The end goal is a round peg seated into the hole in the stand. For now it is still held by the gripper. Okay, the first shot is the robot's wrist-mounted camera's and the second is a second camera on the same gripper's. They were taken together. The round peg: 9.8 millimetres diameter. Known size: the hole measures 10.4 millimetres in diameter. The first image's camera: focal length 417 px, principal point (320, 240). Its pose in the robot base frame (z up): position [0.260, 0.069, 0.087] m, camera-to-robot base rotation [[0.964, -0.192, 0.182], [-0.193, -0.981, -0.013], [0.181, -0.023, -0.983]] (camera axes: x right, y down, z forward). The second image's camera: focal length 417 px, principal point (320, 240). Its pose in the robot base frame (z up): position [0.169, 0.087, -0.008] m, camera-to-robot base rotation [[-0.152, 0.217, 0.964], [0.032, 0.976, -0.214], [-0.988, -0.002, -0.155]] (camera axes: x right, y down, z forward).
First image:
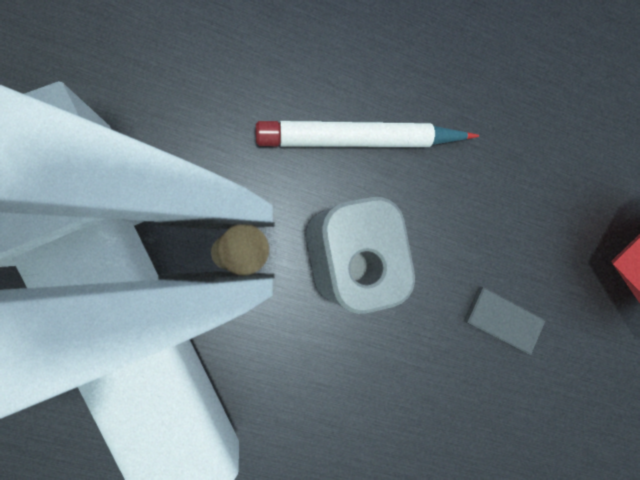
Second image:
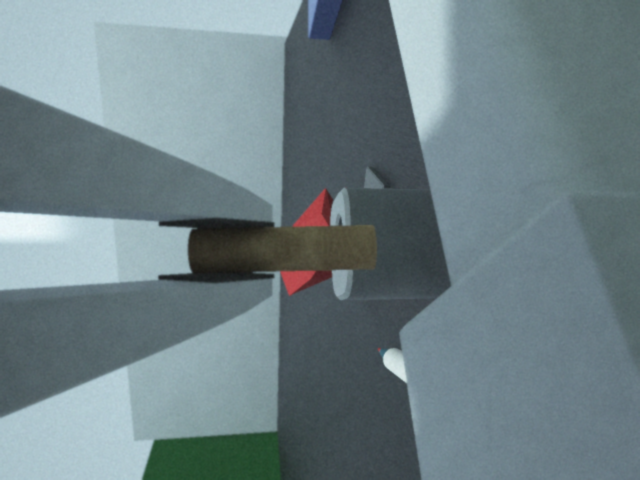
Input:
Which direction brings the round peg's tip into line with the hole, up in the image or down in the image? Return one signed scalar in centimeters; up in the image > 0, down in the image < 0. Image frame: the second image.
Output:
0.38
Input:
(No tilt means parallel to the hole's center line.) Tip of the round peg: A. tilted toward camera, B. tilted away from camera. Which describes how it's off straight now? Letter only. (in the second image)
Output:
A
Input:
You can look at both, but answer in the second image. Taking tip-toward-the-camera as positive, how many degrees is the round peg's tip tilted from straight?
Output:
6 degrees
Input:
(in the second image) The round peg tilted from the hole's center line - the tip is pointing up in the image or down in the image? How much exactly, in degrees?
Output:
Up, 1°
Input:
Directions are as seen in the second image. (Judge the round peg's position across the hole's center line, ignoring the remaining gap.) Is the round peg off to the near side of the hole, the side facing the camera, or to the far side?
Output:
near
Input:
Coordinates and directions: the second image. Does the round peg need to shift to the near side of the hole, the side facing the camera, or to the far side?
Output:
far
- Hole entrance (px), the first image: (367, 268)
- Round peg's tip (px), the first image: (228, 252)
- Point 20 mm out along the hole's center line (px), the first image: (390, 271)
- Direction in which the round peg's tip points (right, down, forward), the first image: [-0.29, 0.04, 0.96]
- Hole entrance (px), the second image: (338, 232)
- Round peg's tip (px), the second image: (372, 247)
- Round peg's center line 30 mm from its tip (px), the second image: (235, 250)
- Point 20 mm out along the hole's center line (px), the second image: (275, 232)
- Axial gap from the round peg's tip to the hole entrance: 0.07 cm
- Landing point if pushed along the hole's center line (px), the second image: (375, 247)
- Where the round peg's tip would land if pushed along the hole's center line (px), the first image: (229, 252)
